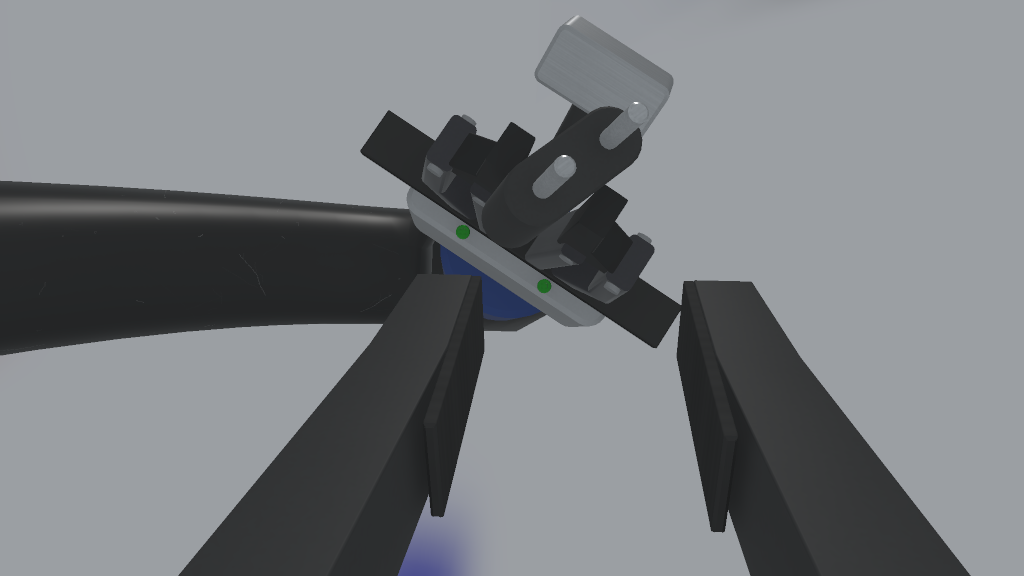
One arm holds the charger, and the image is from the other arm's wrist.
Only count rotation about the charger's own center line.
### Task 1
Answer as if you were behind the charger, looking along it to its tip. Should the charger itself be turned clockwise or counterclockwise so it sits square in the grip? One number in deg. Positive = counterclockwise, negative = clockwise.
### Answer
-18.8
